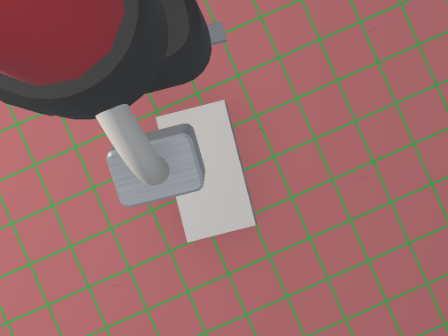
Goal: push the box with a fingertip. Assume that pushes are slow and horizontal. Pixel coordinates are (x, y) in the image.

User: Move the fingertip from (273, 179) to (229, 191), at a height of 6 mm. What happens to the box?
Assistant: It slides, and turns clockwise by about 20° (seen from above).

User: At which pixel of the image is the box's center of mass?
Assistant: (207, 171)
